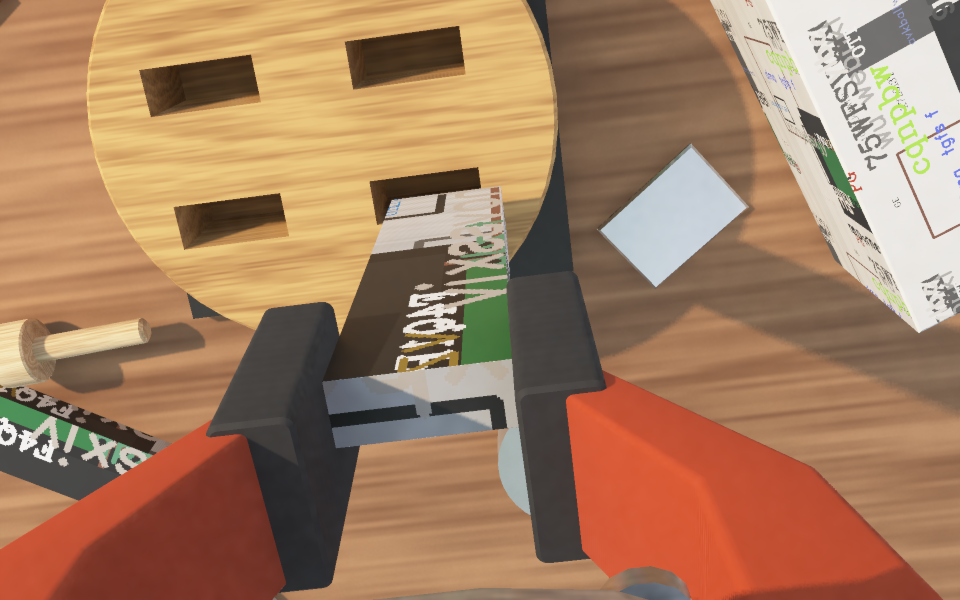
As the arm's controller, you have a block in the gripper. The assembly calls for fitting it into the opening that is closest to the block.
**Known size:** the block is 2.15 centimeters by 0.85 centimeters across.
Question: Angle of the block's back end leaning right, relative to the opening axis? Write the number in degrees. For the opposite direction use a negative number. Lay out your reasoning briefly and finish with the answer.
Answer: Tip at (449, 213)
50 mm back along its center line: (437, 299)
If it were straight, that would be at (437, 300)
The difference has a component of 0.2 px left
At about 6.78 px/mm, that's 0.2 / 6.78 = 0.0 mm
Its back end leans asin(0.0 / 50) = 0° that way
So: 0
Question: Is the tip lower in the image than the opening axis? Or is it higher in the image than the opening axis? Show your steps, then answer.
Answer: Tip at (449, 213), opening at (427, 196)
Gap along the axis ≈ 7.3 mm
Pushed straight in, it lands at (450, 204)
Its miss has a component of 8.3 px down in the image
Scale that way ≈ 4.78 px/mm
Offset = 8.3 / 4.78 = 1.7 mm
So: Lower
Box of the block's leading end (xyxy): [391, 185, 506, 241]
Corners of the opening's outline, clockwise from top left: (369, 181), (478, 167), (484, 211), (377, 225)
